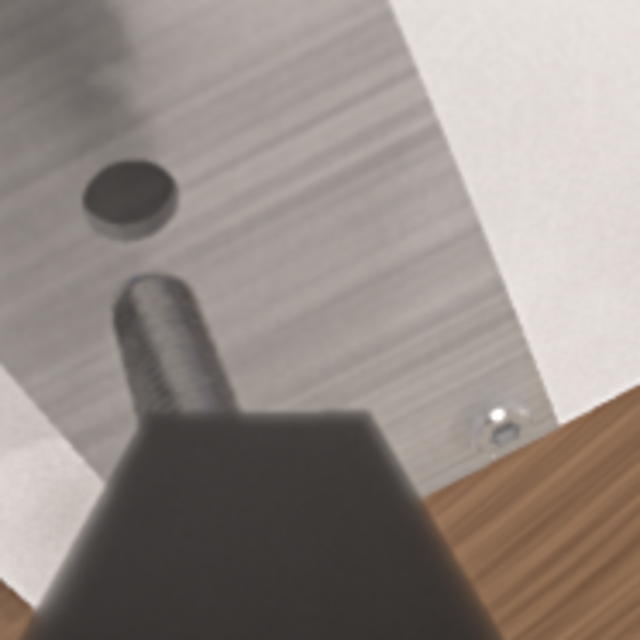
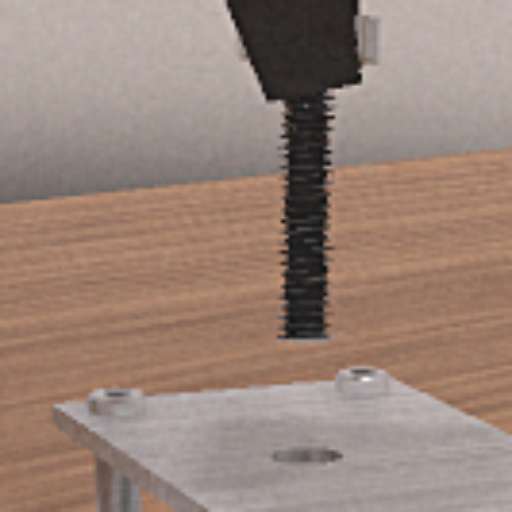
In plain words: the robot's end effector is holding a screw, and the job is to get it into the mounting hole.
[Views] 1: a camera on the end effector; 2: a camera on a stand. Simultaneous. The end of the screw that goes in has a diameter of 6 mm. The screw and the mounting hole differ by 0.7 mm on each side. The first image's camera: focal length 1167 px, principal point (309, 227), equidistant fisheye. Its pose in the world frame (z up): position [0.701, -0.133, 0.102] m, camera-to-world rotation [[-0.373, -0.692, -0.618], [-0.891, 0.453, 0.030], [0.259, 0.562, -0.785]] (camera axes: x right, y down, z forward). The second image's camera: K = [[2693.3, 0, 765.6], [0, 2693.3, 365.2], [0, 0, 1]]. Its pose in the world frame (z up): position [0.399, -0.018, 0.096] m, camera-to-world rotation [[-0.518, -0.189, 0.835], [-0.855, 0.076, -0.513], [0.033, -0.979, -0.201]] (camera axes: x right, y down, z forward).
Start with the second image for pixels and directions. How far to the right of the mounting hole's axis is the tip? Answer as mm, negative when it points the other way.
-0.2
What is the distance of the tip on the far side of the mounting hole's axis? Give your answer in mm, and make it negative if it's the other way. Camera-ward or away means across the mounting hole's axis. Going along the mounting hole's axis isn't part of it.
-0.4
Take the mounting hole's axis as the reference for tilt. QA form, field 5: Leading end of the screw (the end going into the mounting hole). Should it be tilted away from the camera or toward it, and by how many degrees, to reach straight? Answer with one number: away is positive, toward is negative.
9°
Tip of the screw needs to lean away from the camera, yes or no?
Yes
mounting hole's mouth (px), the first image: (130, 201)
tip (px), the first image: (154, 307)
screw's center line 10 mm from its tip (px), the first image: (180, 389)
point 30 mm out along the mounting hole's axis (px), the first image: (208, 499)
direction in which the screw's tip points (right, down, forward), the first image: [-0.27, -0.43, 0.86]
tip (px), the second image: (304, 340)
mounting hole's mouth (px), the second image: (306, 456)
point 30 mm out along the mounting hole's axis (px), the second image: (306, 167)
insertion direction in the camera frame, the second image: [-0.03, 0.98, 0.20]
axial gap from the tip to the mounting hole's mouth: 12.2 mm
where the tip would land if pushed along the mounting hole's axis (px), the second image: (304, 456)
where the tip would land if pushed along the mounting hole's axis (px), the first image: (129, 206)
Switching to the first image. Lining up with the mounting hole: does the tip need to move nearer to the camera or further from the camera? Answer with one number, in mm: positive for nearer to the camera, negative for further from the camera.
+0.4
